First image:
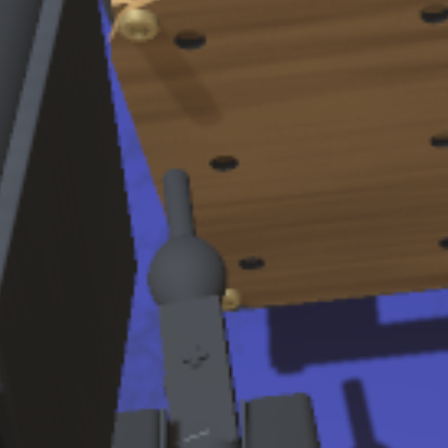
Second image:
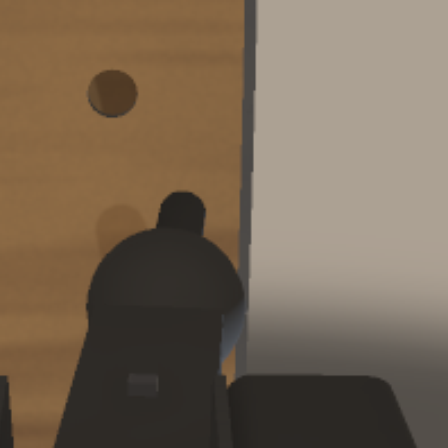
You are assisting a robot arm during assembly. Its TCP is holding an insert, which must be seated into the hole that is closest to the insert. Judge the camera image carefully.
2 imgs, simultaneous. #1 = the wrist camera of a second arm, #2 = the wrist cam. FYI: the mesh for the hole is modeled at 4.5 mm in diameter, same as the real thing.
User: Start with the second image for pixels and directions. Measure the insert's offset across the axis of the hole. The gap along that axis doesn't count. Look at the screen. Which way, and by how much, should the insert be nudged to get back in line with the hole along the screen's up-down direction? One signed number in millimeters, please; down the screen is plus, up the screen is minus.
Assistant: -9 mm

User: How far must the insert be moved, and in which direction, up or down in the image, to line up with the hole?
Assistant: 9 mm up

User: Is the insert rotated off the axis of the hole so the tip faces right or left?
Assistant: right

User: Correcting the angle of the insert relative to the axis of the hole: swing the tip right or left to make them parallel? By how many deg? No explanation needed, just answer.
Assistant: left, 5°

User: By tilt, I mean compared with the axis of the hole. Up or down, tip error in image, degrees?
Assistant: Up 8°

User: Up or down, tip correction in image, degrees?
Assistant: Down 8°

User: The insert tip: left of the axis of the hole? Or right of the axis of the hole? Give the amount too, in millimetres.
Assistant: right, 6 mm

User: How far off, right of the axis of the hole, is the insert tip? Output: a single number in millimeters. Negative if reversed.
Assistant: 6

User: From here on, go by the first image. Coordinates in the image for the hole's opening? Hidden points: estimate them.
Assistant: [224, 163]

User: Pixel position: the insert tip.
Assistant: [175, 175]

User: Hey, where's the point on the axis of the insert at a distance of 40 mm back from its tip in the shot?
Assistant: [201, 391]

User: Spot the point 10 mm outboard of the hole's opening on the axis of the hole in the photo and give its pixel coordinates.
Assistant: [226, 217]

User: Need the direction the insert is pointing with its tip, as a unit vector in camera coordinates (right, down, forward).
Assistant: [-0.16, -0.77, 0.62]

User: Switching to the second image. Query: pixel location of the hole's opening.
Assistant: [112, 93]

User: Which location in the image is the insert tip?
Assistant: [183, 208]

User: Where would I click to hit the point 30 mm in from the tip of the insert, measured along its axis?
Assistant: [154, 371]

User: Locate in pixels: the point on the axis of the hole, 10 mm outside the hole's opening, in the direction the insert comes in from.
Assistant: [109, 108]

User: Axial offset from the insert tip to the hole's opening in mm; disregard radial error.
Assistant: 7 mm

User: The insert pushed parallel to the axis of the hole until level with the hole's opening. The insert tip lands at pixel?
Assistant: [180, 191]

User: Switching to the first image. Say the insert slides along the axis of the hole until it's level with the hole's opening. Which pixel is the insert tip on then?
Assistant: [174, 134]
